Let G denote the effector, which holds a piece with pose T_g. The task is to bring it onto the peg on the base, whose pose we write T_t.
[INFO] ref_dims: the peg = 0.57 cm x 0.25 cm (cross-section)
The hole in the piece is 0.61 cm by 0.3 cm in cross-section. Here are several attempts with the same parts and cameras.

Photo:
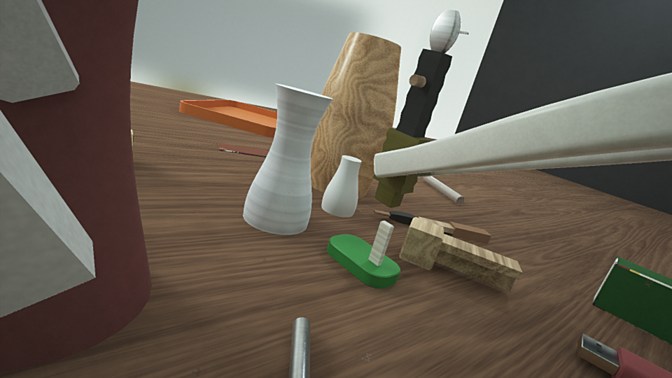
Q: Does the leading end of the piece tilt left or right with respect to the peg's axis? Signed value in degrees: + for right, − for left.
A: -1

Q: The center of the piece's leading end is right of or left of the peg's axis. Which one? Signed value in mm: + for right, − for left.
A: -3.2

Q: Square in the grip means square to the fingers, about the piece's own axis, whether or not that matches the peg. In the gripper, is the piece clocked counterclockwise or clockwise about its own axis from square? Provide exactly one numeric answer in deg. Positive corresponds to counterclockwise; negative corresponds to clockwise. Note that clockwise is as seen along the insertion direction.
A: +3
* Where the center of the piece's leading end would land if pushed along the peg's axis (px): [381, 219]

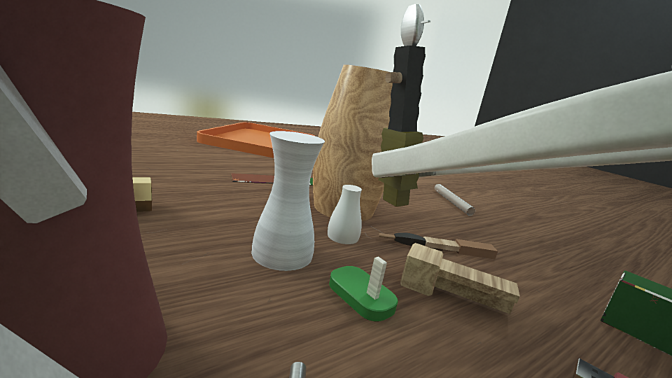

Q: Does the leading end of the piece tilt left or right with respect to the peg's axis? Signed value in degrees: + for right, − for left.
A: +7

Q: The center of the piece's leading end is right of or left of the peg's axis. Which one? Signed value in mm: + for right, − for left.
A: +0.6

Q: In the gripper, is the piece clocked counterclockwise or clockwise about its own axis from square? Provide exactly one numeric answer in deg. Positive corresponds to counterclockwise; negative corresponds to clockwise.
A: -13
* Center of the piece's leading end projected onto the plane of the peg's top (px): [381, 260]

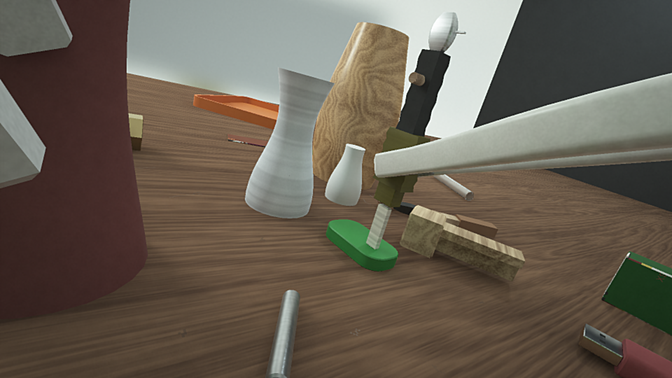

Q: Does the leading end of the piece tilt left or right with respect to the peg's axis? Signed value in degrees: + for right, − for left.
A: 0

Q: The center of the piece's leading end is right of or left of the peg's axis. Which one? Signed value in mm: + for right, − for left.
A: 0.0

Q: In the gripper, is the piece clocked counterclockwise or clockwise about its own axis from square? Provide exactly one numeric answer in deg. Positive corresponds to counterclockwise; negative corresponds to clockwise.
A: 0
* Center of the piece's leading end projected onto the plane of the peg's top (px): [385, 205]
